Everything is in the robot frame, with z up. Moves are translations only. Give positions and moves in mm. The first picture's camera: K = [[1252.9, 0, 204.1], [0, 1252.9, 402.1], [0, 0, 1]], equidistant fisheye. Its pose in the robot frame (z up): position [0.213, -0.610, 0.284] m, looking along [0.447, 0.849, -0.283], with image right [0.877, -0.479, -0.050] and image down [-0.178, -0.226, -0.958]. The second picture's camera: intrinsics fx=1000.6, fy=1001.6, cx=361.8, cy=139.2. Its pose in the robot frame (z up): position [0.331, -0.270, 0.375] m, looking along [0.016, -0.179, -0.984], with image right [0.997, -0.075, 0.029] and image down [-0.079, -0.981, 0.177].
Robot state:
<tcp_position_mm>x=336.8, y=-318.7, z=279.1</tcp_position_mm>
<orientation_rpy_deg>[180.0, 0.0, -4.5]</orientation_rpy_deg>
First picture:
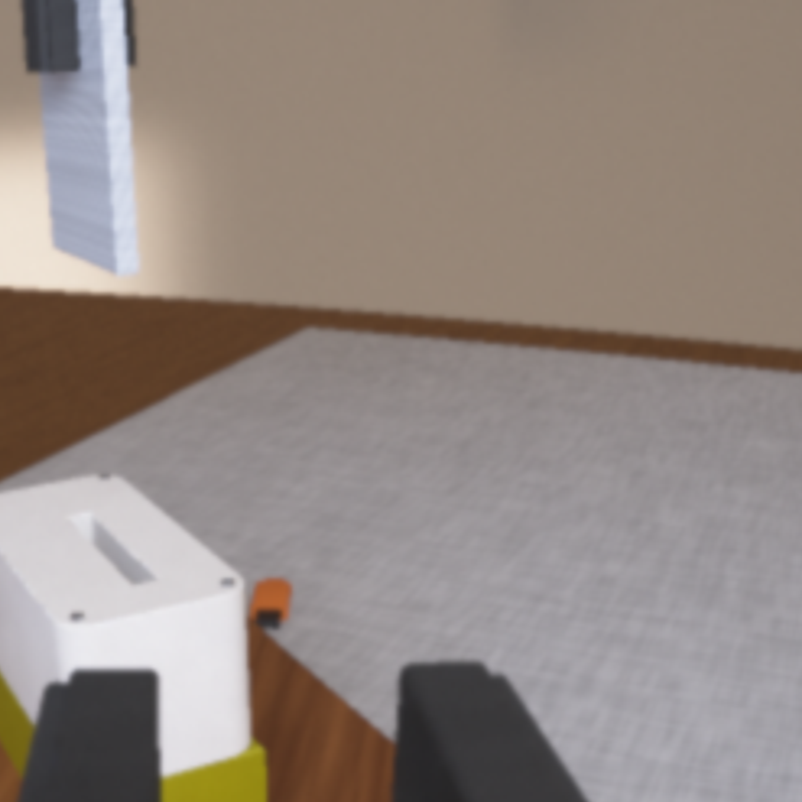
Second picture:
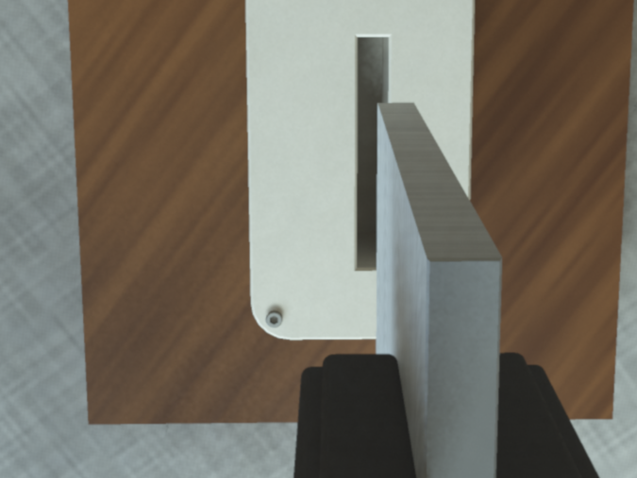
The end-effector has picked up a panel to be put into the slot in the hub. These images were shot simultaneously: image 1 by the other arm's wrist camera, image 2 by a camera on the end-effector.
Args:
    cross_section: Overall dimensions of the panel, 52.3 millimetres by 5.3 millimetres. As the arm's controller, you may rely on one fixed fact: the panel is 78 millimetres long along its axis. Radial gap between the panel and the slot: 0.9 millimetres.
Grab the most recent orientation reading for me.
[180.0, 0.0, -4.5]
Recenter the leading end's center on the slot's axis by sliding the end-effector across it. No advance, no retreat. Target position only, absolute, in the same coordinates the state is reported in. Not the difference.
x=336.9, y=-316.1, z=279.1
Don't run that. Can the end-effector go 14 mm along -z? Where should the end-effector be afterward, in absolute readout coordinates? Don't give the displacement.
x=336.8, y=-318.7, z=265.1
